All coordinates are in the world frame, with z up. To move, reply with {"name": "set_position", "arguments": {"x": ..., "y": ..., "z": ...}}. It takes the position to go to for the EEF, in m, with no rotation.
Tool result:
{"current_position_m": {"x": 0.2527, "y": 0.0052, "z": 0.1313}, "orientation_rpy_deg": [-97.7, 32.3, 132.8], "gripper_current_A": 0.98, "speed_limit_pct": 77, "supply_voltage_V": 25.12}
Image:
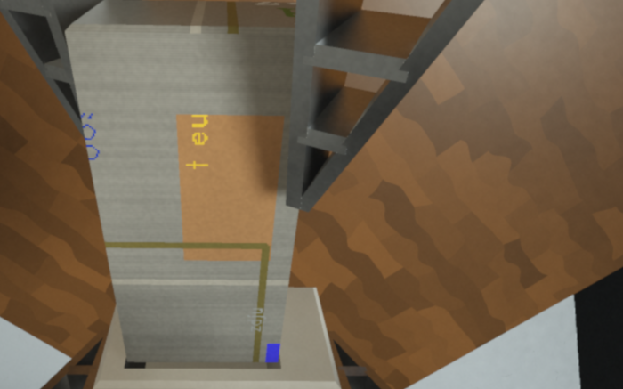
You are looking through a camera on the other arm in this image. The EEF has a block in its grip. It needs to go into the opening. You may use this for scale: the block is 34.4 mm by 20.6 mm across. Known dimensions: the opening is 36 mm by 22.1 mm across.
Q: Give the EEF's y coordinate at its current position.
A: 0.0052 m
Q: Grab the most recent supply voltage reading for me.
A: 25.12 V
